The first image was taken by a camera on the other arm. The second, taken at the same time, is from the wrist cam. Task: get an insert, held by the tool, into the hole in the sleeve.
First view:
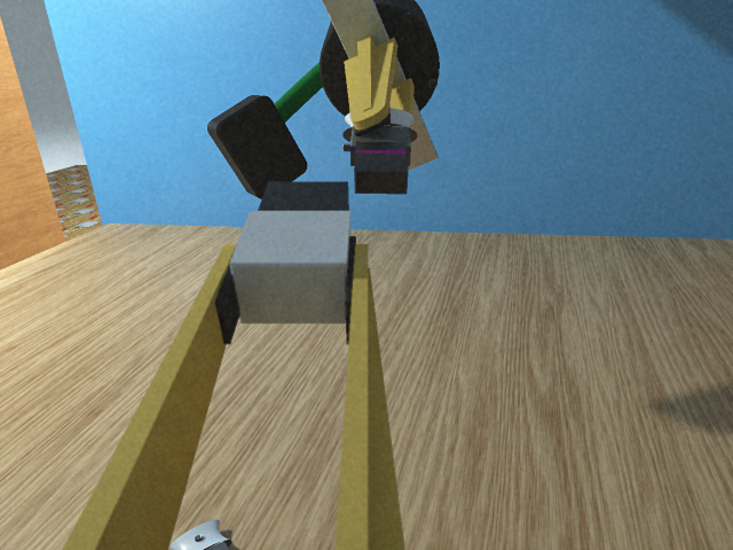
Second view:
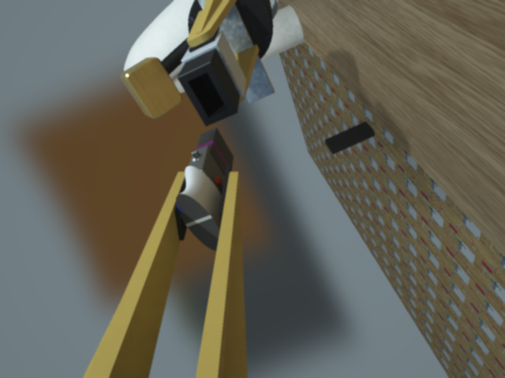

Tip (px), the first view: (381, 182)
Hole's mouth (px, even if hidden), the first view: (310, 203)
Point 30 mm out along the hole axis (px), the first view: (318, 164)
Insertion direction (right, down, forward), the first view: [0.00, 0.58, -0.82]
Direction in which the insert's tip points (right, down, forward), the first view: [0.00, 0.58, -0.82]
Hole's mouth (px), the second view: (207, 96)
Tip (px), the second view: (217, 144)
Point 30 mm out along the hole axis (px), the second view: (197, 126)
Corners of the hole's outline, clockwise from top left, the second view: (187, 81), (207, 72), (227, 109), (208, 118)
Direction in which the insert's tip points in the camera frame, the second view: [0.01, -0.57, 0.82]
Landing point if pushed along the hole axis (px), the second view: (217, 144)
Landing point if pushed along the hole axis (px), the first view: (381, 183)
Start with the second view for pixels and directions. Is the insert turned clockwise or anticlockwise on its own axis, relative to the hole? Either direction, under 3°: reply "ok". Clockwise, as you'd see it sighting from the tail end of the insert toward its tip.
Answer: ok
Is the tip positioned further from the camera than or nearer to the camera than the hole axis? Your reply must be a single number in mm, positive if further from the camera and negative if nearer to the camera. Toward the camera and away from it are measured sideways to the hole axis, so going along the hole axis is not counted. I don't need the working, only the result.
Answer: 22
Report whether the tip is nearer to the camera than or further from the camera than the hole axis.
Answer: Further
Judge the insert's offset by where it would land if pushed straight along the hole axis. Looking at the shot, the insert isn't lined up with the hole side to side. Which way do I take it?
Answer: Left
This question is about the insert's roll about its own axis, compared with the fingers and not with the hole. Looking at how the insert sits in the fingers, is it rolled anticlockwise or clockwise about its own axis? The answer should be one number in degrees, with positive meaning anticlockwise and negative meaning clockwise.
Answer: 25
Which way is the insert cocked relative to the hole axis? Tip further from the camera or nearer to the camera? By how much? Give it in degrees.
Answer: 0°
